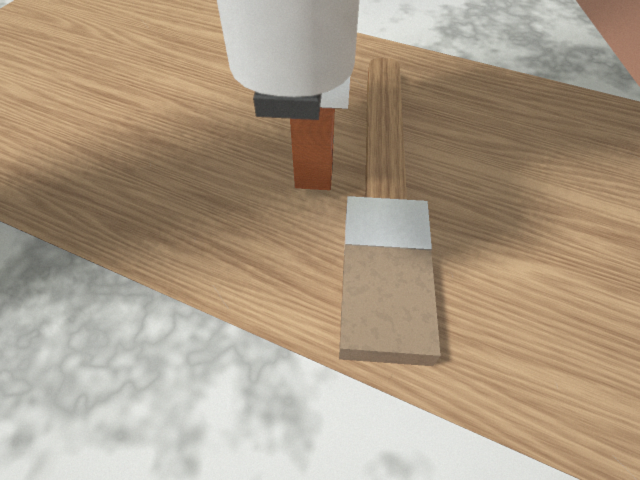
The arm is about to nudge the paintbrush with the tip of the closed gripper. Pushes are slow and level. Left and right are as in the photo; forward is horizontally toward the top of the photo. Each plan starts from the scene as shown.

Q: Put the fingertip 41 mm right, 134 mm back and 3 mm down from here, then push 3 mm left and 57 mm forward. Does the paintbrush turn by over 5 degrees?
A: No

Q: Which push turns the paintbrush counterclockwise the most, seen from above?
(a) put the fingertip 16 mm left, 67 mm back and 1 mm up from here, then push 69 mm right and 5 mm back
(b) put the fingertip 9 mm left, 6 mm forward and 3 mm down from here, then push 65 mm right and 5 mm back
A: (a)

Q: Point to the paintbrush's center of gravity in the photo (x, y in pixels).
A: [385, 198]

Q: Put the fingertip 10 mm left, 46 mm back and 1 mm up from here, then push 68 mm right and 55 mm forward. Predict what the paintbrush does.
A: It slides along with almost no turn.

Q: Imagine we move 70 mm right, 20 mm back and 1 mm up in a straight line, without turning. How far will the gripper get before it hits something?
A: About 18 mm

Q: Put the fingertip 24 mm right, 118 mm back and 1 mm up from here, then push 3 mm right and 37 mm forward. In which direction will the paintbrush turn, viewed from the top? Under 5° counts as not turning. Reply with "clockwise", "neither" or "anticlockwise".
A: neither

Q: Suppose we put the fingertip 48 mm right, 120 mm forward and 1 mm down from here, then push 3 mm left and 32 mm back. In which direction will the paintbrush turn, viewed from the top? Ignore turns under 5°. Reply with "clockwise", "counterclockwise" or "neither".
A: neither

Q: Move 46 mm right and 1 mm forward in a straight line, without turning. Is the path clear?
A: No.
